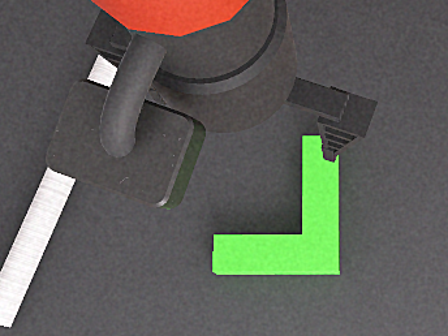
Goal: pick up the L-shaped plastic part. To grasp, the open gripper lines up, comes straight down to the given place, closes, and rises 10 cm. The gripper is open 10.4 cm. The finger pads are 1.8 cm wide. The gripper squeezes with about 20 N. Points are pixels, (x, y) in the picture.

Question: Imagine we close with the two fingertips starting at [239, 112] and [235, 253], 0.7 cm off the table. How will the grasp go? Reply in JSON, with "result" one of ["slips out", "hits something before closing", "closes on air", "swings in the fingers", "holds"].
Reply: {"result": "hits something before closing"}
